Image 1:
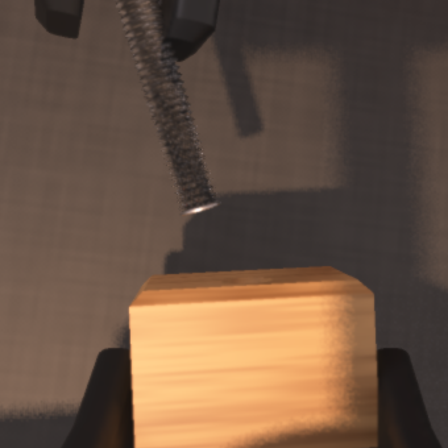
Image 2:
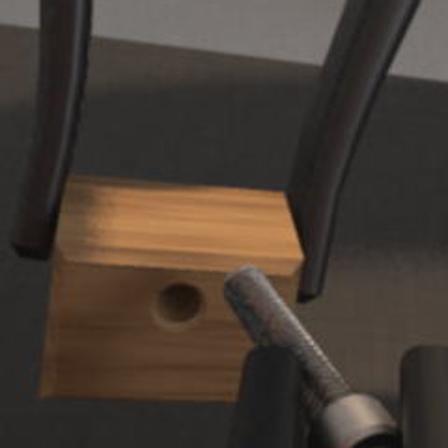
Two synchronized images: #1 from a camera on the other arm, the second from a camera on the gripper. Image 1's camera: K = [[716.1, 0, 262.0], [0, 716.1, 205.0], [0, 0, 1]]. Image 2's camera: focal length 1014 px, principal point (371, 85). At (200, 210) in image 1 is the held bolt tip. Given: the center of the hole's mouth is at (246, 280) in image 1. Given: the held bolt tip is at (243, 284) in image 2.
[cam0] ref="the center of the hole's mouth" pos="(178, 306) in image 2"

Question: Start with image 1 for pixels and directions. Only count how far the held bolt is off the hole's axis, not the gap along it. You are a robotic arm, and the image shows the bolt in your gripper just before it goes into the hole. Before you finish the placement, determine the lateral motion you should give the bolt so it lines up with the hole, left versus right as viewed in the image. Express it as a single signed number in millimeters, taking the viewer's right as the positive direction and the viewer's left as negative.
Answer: +6.2 mm
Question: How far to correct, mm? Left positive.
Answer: -6.2 mm
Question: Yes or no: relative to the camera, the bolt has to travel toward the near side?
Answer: No
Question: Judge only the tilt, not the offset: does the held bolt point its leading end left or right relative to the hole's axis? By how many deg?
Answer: right, 14°
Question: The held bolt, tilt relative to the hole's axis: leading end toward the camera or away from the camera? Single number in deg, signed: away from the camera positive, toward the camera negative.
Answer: 2
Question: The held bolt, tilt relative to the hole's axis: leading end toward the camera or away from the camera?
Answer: away
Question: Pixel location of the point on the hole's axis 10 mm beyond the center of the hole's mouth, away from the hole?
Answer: (243, 215)
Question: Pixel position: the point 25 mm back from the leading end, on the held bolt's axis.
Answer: (147, 33)
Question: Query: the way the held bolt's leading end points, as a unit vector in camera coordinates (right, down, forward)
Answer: [0.29, 0.96, 0.06]
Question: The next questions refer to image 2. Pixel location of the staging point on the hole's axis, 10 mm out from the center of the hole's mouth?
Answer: (181, 347)
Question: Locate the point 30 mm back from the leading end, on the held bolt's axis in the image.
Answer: (339, 423)
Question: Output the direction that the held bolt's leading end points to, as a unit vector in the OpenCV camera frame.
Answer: [-0.45, -0.33, 0.83]
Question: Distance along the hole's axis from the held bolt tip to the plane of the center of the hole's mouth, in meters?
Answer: 0.0112 m
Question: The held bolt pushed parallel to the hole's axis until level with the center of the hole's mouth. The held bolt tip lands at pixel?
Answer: (235, 243)
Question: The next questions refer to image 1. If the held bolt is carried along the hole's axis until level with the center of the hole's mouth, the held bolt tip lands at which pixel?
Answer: (204, 291)
